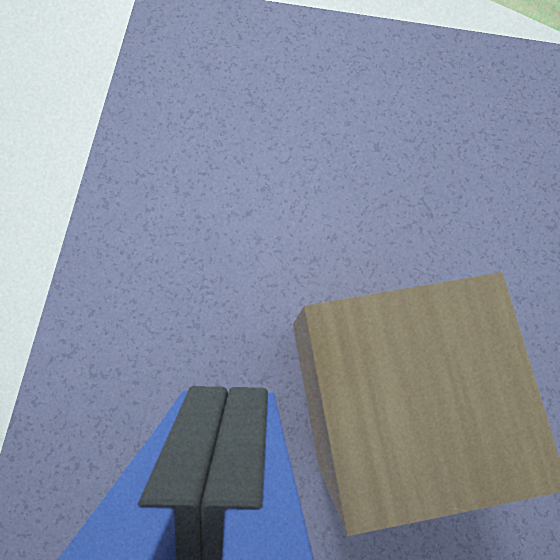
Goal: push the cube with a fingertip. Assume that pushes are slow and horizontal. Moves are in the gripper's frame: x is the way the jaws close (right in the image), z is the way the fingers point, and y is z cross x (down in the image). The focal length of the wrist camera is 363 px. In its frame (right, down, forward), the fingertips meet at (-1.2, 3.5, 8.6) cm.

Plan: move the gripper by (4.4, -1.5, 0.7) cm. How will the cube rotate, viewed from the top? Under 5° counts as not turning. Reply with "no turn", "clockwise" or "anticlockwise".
clockwise

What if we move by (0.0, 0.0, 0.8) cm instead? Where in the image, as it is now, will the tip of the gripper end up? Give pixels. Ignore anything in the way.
(232, 406)

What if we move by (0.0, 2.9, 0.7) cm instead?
(232, 499)

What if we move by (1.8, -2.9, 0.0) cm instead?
(308, 312)
